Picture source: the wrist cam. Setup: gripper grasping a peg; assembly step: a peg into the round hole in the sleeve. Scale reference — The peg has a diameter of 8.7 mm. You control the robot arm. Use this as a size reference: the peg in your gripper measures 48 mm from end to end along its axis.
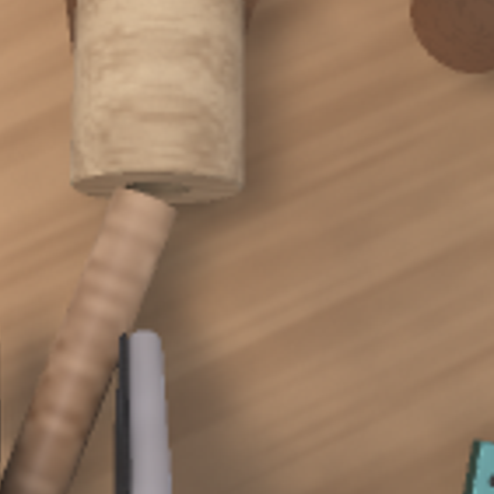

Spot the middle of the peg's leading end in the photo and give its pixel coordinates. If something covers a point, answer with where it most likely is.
(146, 200)
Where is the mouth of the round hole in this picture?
(156, 188)
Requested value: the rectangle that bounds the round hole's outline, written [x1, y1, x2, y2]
[121, 181, 191, 195]
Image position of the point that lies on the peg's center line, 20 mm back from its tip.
(90, 342)
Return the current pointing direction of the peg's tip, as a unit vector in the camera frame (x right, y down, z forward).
[0.36, -0.93, 0.08]
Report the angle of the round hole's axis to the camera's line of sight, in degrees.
79
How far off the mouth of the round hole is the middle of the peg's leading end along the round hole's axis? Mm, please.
1.6 mm
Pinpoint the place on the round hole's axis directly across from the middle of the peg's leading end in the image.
(156, 200)
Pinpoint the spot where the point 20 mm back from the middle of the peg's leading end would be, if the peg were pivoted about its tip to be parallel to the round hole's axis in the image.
(142, 353)
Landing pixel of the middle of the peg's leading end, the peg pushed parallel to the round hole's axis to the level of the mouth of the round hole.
(146, 188)
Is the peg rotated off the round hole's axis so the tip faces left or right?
right
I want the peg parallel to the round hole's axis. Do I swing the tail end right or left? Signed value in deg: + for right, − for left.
+20
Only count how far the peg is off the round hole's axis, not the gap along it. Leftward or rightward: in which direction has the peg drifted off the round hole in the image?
Leftward
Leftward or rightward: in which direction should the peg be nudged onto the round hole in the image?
Rightward
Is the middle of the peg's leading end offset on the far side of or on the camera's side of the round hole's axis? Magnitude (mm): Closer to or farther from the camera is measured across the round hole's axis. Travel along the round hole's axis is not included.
Hard to tell from this view: somewhere between 2.0 mm to the camera's side and 9.0 mm to the far side. A closer look or another angle would help.
